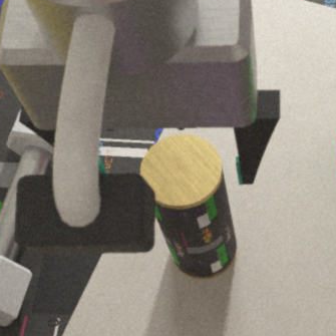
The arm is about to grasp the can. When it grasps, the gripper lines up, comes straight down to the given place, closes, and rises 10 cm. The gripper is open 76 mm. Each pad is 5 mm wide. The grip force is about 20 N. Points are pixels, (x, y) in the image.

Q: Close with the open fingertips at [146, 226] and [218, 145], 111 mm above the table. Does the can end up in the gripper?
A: Yes.
